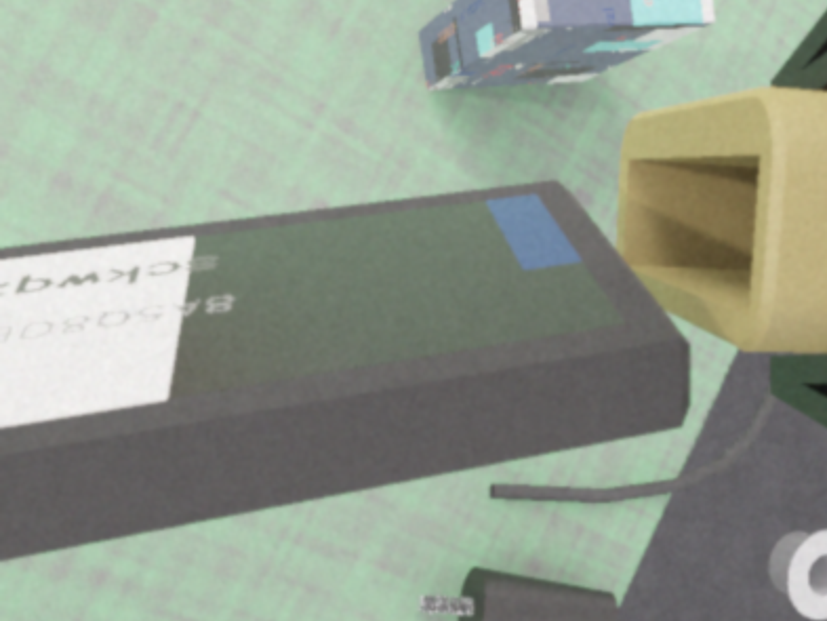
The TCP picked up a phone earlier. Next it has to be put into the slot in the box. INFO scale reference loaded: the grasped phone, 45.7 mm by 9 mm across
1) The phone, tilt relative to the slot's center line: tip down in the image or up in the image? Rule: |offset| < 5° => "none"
Up
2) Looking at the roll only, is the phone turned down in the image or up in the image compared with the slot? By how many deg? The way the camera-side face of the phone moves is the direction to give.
17° down
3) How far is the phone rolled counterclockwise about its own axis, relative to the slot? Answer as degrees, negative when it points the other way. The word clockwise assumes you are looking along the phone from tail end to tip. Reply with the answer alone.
-17
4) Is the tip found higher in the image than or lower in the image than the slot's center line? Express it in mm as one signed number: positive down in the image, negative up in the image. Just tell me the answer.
6.8
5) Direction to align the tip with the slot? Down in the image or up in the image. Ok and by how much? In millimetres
6.8 mm up
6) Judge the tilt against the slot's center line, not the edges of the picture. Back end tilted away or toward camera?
toward
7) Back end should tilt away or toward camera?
away
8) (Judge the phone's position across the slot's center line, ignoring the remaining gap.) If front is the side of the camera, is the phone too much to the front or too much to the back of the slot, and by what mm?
Too much to the front, 3.3 mm.
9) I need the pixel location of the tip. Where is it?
(622, 282)
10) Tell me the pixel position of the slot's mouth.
(676, 222)
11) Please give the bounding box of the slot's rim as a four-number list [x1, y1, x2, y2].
[622, 154, 760, 316]
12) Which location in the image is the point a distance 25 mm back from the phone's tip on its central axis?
(381, 319)
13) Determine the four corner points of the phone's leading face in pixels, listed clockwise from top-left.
(571, 192), (690, 343), (691, 404), (574, 240)
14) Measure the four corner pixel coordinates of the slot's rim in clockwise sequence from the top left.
(628, 158), (760, 154), (748, 316), (622, 265)
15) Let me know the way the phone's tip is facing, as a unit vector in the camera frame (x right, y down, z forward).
[0.95, -0.17, 0.28]
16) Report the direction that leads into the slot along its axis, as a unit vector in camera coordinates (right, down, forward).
[0.96, 0.01, 0.27]
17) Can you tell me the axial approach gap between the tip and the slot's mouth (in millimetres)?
6.6
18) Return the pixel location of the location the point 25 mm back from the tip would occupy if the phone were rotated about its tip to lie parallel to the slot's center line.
(378, 274)
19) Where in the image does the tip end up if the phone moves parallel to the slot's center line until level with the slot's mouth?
(682, 284)
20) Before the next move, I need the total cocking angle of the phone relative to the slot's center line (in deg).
10
